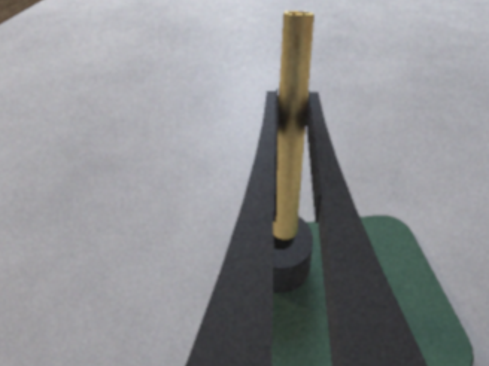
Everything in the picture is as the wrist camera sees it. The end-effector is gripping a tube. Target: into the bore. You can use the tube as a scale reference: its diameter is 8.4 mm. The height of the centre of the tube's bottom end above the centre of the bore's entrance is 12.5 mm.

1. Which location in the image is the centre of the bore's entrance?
(280, 236)

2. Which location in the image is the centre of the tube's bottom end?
(284, 229)

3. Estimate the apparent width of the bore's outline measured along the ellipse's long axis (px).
28 px

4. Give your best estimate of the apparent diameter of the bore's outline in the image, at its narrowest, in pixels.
24 px

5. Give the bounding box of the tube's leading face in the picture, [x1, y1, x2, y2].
[271, 220, 297, 238]

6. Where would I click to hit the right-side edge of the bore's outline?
(294, 237)

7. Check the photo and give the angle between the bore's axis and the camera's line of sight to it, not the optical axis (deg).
37 degrees

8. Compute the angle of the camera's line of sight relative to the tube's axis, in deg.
50 degrees

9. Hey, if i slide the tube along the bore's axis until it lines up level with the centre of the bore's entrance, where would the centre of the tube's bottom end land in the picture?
(283, 254)

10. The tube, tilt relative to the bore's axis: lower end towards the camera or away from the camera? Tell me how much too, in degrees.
towards, 12 degrees

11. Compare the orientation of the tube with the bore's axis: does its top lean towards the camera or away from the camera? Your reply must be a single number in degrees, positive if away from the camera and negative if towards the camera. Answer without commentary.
12

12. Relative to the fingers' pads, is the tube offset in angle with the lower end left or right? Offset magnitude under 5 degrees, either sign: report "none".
none

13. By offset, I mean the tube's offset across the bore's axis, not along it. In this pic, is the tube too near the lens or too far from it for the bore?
Too near
